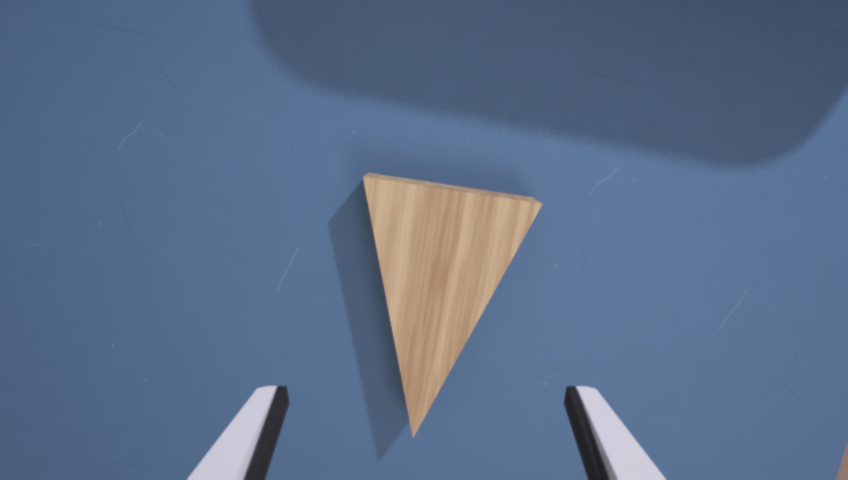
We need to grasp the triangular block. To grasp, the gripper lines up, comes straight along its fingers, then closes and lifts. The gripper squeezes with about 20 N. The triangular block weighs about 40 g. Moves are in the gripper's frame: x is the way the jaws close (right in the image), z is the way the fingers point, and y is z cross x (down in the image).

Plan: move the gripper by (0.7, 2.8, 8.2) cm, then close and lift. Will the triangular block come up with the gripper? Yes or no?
No
